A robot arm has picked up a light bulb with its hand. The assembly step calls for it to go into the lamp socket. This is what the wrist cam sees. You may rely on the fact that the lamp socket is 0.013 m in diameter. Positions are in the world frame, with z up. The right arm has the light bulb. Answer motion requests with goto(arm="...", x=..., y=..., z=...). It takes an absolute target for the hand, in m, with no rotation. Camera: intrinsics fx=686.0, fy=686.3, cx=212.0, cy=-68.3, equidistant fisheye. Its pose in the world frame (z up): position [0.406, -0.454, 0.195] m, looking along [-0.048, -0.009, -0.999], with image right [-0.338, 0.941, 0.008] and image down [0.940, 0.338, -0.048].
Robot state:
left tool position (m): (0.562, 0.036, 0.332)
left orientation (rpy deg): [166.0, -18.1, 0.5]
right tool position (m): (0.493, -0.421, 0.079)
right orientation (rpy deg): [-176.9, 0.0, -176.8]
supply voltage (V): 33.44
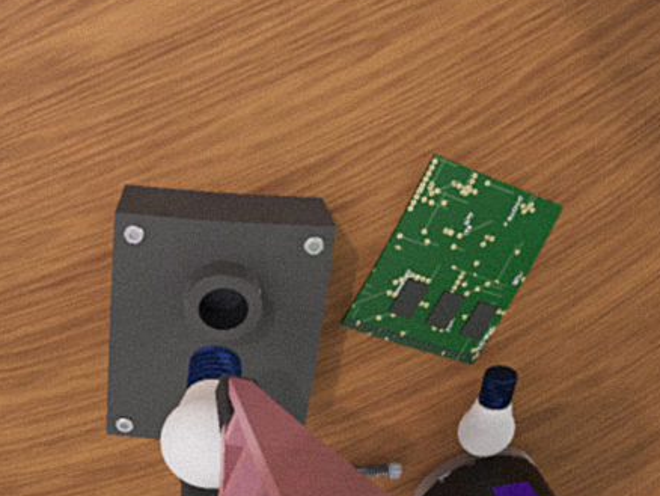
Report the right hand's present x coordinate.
0.493 m
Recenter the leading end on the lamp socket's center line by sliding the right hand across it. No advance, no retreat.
goto(arm="right", x=0.492, y=-0.419, z=0.079)
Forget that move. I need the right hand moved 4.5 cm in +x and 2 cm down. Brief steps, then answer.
Now at (0.493, -0.421, 0.079)
Move by (0.045, 0.000, -0.020)
x: 0.493 + 0.045 = 0.538
y: -0.421 + 0.000 = -0.421
z: 0.079 - 0.020 = 0.059
Answer: goto(arm="right", x=0.538, y=-0.421, z=0.059)
